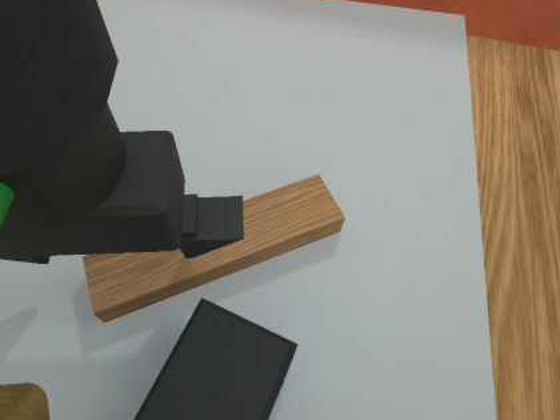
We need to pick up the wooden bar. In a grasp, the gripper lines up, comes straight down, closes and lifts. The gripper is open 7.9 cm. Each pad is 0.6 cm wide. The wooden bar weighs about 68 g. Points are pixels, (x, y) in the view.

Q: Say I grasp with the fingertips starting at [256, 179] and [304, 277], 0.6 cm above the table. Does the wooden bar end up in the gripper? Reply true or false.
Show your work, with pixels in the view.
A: Way in: clear.
The fingers overlap it by 1.4 cm from their tips.
Width at the pads: 3.6 cm
Once gripped, the pads press on it head-on.
Weight: about 68 g
Center of mass: [218, 243], 4.2 cm horizontally from the middle of where it's gripped
The pads can hold that.
Answer: true
